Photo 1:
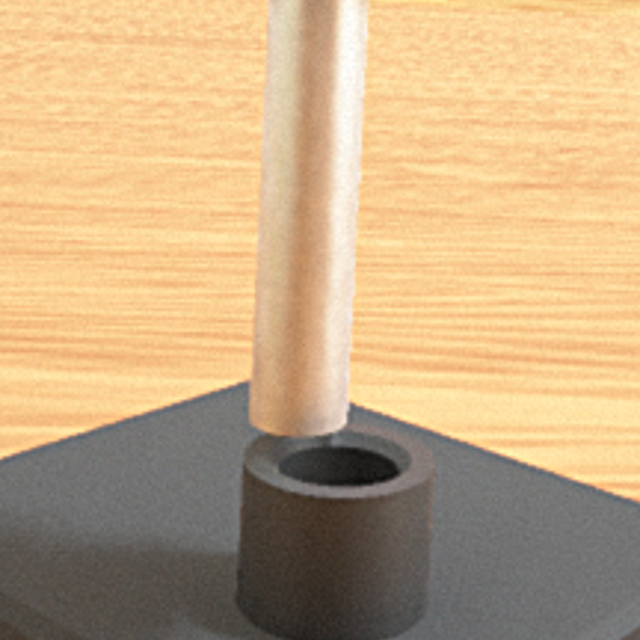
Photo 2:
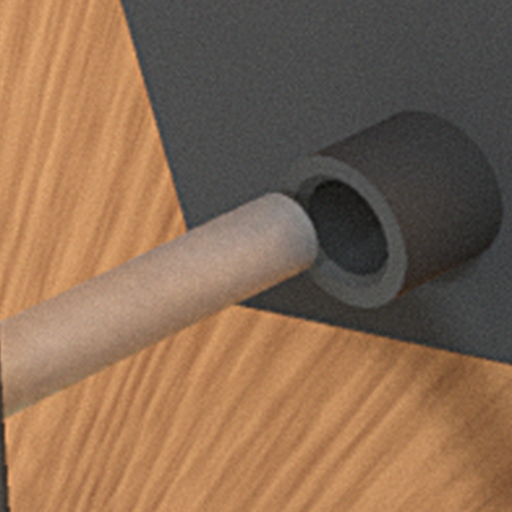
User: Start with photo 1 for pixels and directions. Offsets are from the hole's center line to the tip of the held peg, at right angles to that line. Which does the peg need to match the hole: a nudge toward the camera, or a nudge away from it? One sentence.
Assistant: It needs a nudge toward the camera.

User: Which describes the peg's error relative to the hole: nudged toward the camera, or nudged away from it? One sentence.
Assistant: It's nudged away from the camera.

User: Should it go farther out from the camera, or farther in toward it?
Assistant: Farther in toward the camera, 3.4 mm.

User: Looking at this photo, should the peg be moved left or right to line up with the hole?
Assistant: It should be moved right.
